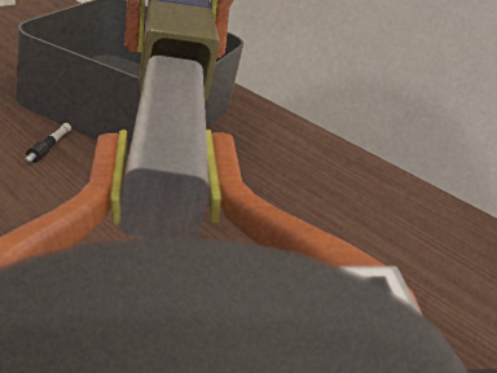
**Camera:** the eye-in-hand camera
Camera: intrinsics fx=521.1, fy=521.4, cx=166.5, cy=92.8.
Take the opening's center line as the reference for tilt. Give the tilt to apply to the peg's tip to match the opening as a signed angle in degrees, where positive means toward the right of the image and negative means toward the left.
-3°

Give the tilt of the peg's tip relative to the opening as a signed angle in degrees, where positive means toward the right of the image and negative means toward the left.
+3°

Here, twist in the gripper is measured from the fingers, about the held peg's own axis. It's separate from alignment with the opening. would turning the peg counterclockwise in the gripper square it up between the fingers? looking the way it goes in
yes

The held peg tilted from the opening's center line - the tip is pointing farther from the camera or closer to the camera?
farther

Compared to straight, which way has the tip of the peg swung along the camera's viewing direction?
Away from the camera
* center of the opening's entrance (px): [178, 67]
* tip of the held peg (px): [172, 83]
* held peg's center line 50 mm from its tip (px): [164, 184]
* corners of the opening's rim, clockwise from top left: [153, 36], [212, 45], [201, 97], [145, 89]
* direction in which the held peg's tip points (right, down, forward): [0.04, -0.42, 0.91]
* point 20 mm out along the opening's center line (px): [180, 99]
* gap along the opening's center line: 11.9 mm
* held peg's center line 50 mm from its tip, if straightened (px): [176, 196]
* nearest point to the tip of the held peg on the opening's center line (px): [179, 85]
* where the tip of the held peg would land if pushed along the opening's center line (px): [171, 65]
